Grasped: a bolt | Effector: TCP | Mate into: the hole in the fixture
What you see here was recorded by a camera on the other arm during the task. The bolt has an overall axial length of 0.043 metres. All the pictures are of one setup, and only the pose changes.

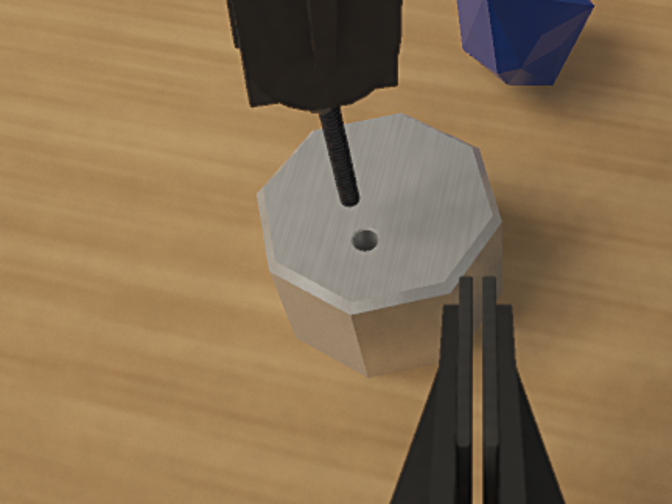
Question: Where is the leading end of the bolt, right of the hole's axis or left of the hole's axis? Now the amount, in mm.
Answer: 1 mm left
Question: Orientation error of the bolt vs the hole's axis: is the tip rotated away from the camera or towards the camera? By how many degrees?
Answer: 0.0 degrees
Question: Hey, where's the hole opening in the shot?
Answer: (365, 239)
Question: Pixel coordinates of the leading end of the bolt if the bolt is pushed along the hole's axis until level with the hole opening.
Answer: (356, 227)

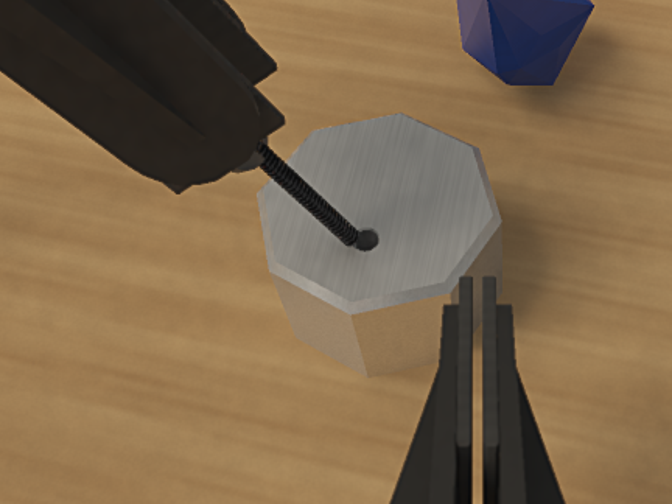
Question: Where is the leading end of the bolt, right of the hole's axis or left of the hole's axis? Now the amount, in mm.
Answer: 2 mm left
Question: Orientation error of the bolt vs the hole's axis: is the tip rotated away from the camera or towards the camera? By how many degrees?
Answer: 9.8 degrees towards
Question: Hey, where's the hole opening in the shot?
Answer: (365, 239)
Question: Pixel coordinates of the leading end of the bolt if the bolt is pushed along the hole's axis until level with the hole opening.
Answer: (353, 242)

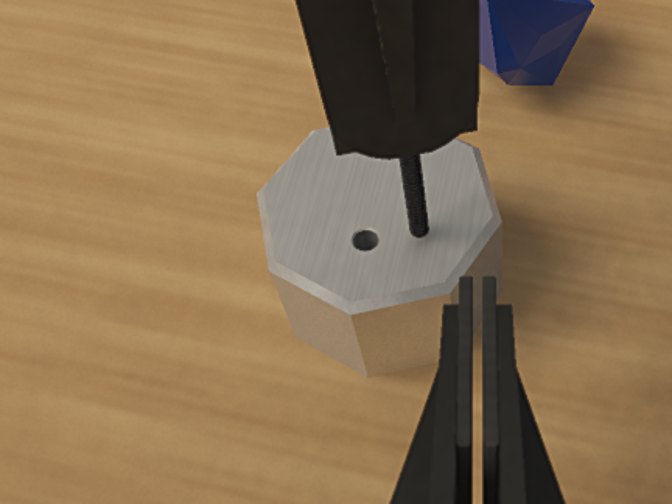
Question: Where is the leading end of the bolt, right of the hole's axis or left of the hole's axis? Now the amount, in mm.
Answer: 11 mm right
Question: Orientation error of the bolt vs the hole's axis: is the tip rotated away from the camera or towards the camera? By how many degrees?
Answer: 0.0 degrees
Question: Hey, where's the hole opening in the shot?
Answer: (365, 239)
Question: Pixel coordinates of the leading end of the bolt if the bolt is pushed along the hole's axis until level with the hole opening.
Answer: (420, 234)

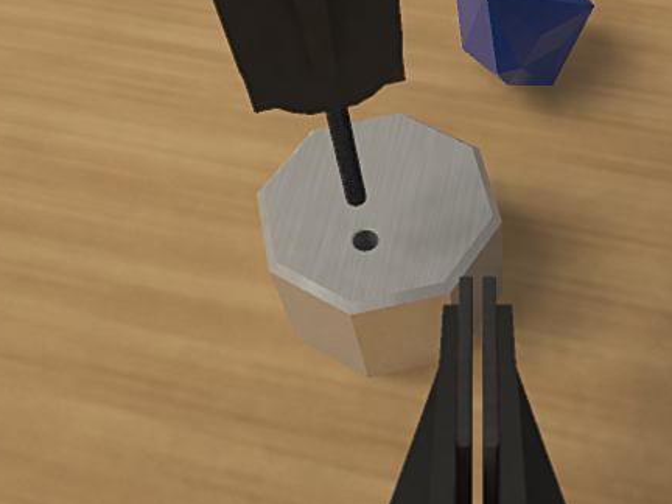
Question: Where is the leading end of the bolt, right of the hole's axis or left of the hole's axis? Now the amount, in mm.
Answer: 0 mm
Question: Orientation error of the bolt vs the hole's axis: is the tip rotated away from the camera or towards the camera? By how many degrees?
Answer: 0.0 degrees
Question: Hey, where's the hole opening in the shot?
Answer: (365, 239)
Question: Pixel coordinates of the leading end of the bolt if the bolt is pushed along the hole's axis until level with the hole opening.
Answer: (365, 239)

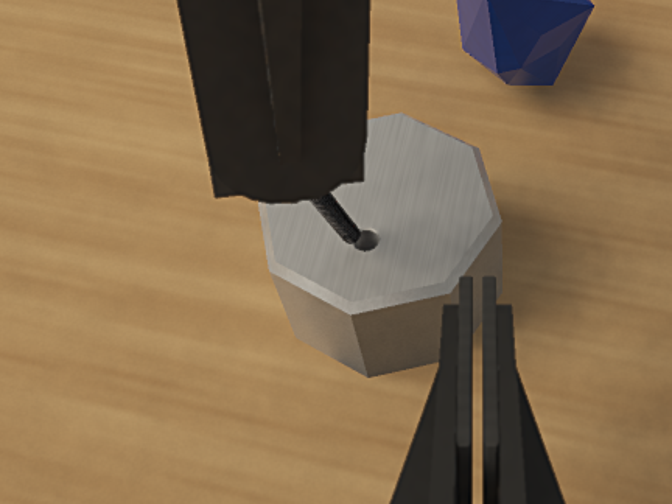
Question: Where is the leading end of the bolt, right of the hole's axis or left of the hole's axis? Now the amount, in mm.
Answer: 2 mm left
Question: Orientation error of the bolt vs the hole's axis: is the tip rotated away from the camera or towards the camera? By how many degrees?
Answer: 11.5 degrees away
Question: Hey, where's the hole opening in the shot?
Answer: (365, 239)
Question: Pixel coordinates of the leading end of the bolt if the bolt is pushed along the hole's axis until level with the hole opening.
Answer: (353, 244)

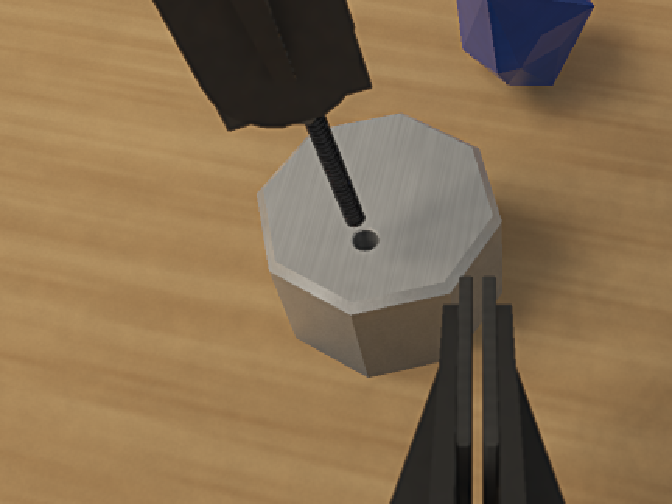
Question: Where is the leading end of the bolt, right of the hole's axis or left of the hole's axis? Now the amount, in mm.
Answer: 1 mm left
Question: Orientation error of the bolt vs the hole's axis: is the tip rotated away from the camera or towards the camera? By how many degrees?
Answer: 6.0 degrees towards
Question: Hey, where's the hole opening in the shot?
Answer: (365, 239)
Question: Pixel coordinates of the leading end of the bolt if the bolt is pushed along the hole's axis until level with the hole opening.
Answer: (362, 250)

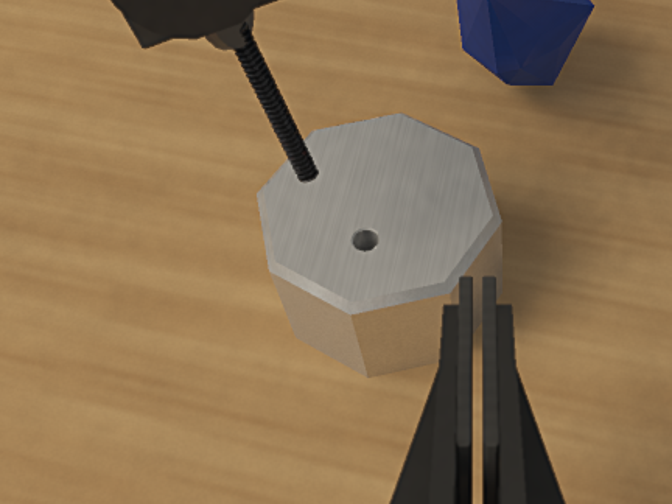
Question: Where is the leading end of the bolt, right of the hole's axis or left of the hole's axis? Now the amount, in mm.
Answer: 7 mm left
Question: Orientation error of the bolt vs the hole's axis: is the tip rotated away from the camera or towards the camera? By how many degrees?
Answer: 15.2 degrees towards
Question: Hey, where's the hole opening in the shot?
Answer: (365, 239)
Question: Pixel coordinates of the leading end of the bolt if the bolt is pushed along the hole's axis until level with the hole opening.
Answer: (329, 247)
